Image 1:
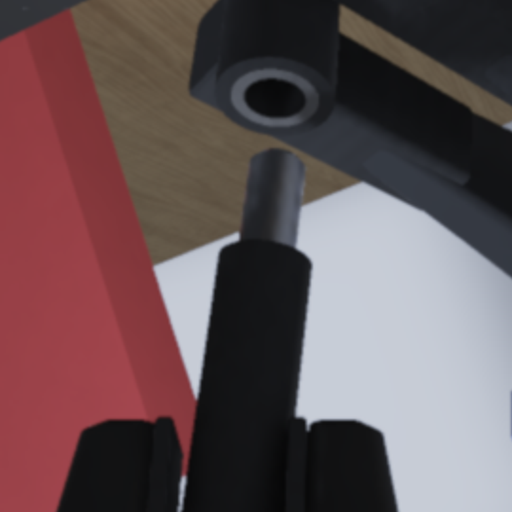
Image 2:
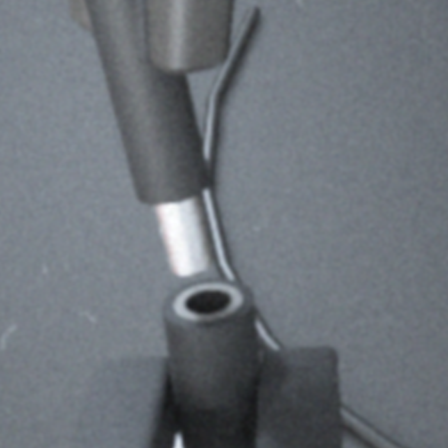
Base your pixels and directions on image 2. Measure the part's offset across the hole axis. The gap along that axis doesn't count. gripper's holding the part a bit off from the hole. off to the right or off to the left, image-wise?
to the left
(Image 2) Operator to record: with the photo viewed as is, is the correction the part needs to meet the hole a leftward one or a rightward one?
Rightward
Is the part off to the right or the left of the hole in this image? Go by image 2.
The left
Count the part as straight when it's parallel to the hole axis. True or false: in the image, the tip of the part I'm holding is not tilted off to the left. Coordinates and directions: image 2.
True
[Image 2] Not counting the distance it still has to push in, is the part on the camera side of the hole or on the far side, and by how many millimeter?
On the camera side, 1.4 mm.
